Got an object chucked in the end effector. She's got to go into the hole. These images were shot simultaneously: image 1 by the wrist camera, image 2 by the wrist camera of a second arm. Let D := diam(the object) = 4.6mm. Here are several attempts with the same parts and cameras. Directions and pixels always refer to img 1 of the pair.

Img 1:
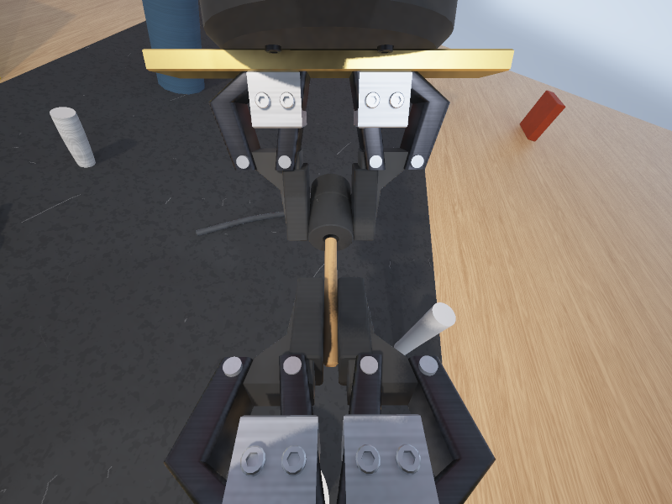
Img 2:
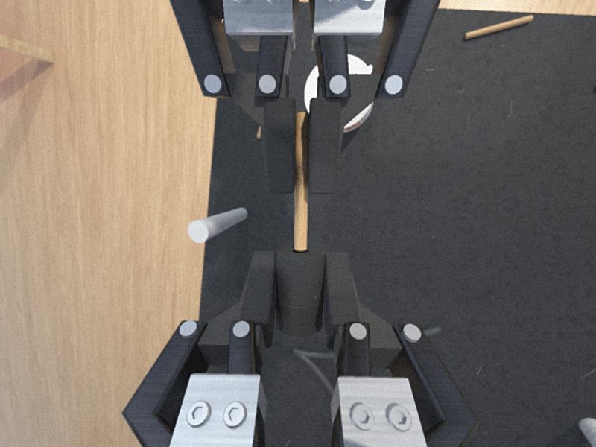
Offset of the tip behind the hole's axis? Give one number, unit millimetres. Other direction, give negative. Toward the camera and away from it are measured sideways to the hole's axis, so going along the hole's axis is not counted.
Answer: 0
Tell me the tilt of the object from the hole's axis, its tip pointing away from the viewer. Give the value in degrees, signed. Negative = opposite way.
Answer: 0

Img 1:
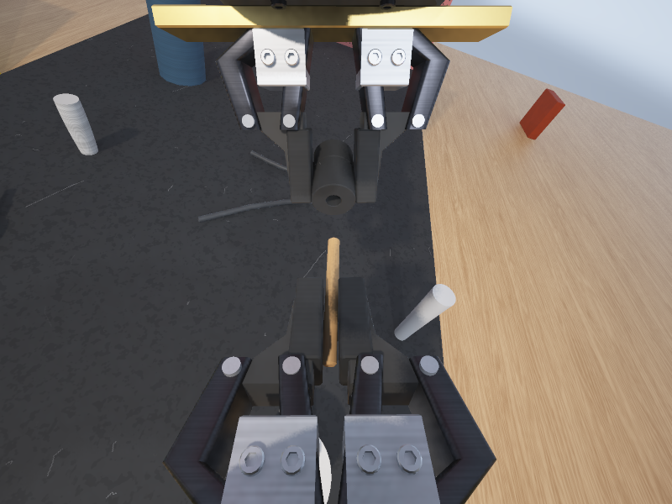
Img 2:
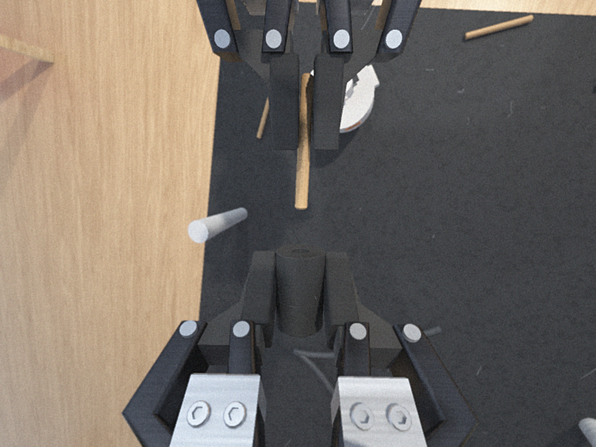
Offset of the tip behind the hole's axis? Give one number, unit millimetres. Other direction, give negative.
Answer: 7
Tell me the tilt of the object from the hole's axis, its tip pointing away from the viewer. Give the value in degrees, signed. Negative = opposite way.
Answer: 0
